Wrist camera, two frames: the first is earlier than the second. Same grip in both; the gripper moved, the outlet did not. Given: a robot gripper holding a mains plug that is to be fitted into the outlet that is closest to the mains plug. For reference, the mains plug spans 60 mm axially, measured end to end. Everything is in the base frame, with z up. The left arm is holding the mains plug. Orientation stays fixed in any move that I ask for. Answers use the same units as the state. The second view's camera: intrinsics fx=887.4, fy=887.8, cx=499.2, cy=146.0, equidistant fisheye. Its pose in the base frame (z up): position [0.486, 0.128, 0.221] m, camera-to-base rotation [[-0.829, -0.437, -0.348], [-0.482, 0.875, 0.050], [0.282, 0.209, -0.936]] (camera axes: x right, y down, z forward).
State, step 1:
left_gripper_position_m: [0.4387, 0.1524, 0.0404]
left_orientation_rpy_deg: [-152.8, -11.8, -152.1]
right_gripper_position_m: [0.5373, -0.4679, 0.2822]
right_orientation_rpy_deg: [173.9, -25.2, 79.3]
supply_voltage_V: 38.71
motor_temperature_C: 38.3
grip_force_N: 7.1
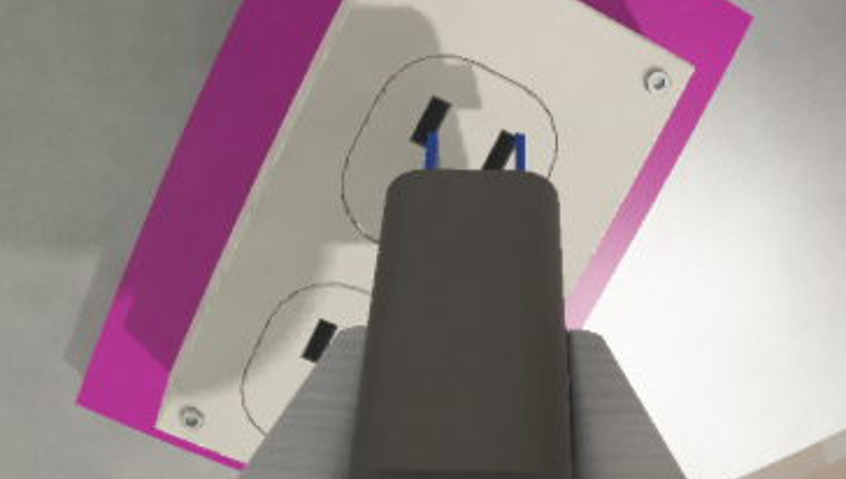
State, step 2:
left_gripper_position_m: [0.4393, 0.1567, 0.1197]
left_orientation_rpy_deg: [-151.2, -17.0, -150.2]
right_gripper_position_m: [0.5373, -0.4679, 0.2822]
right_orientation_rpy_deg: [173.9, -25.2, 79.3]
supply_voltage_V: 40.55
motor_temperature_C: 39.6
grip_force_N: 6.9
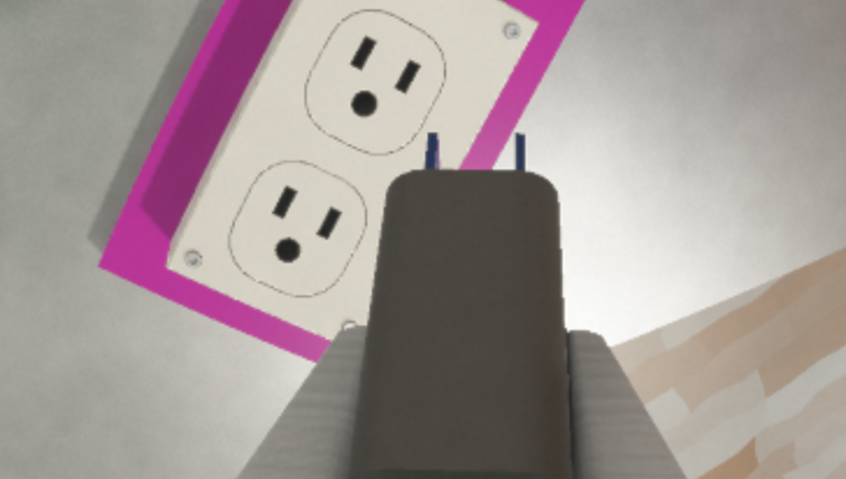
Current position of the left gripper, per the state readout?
[0.4393, 0.1567, 0.1197]

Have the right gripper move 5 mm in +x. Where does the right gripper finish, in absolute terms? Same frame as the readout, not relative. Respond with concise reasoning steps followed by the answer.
Now at [0.5373, -0.4679, 0.2822]
Move by [0.0050, 0.0000, 0.0000]
x: 0.5373 + 0.0050 = 0.5423
y: -0.4679 + 0.0000 = -0.4679
z: 0.2822 + 0.0000 = 0.2822
Answer: [0.5423, -0.4679, 0.2822]

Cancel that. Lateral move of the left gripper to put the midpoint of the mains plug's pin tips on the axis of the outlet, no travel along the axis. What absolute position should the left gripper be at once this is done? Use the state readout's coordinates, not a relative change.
[0.4417, 0.1568, 0.1197]
